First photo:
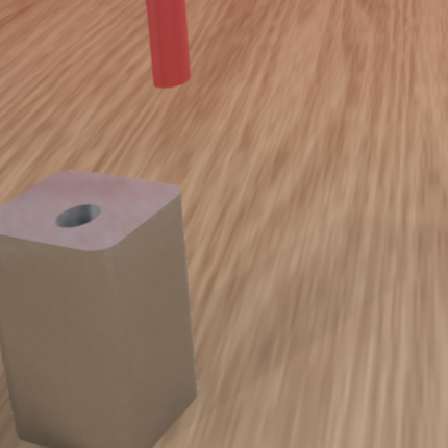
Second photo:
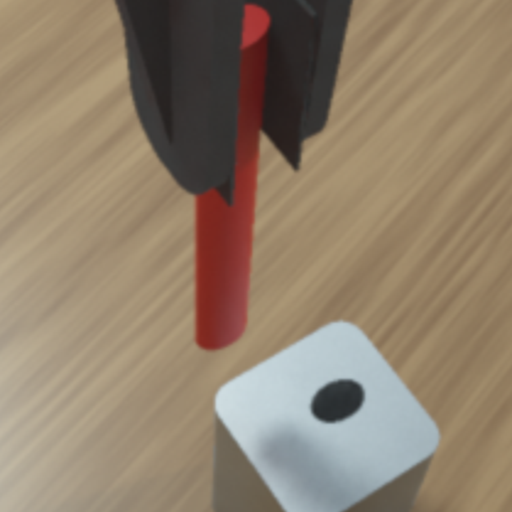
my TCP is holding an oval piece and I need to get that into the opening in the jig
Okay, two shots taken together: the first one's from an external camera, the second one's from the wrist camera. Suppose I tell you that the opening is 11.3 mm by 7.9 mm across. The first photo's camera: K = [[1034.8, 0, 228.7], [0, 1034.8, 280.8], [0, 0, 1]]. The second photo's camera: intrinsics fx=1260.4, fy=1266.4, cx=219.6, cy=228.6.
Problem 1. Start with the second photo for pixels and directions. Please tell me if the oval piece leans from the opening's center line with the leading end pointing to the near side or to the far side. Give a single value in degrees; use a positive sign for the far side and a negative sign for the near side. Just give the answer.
0
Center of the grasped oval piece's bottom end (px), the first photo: x=172, y=80
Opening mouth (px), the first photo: x=78, y=215
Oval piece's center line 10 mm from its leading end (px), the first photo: x=168, y=29
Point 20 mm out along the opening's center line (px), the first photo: x=64, y=119
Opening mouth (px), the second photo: x=337, y=400
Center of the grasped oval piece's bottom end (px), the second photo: x=220, y=330
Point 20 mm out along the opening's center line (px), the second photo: x=349, y=350
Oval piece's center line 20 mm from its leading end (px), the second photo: x=223, y=269
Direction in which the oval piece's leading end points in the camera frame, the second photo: [-0.02, 0.55, 0.84]
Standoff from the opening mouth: 23.4 mm
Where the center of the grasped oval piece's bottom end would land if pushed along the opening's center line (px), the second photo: x=218, y=390
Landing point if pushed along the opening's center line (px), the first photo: x=181, y=191
